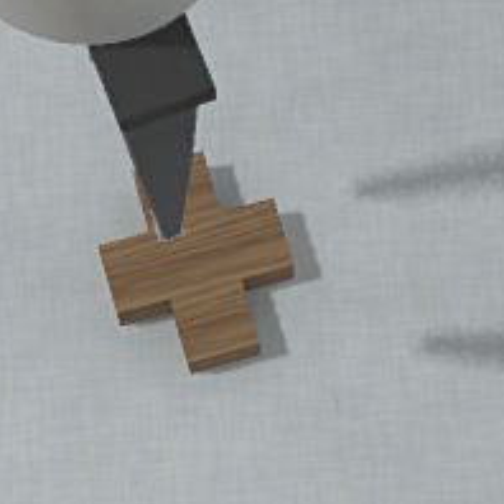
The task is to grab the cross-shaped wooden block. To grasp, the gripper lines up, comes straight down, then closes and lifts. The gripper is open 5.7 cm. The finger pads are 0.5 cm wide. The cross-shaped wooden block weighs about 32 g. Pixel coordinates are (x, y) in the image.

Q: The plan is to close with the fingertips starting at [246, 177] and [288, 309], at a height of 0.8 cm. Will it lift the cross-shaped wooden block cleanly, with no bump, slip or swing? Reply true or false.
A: true
